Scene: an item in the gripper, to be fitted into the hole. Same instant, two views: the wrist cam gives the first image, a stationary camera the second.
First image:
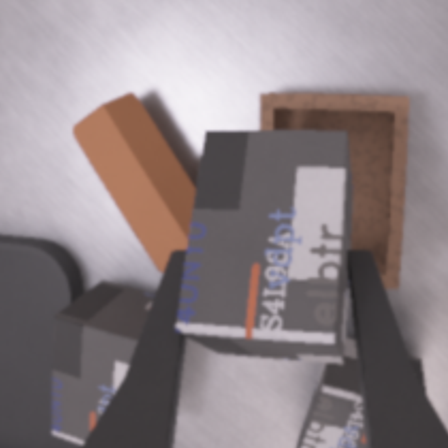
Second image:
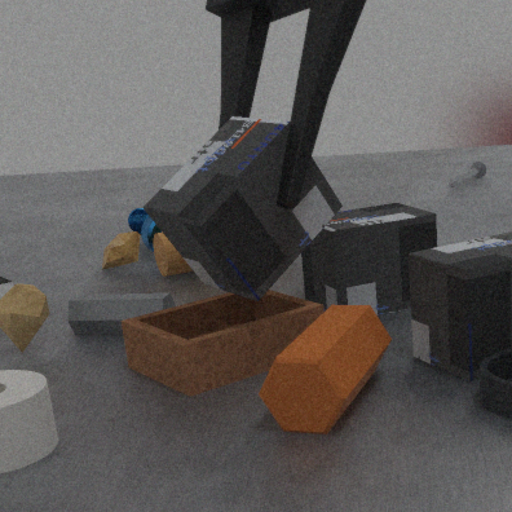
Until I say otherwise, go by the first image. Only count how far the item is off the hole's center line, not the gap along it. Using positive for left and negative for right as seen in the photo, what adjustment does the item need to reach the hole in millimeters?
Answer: -10.2 mm

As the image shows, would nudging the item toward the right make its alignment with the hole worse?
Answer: No

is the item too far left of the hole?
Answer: yes

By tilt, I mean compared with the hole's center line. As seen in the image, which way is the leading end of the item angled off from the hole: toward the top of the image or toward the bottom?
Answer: bottom

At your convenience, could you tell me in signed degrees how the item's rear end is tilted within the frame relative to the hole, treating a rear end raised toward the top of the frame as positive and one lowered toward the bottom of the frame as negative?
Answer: +33°

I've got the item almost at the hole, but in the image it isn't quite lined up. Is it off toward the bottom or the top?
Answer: bottom
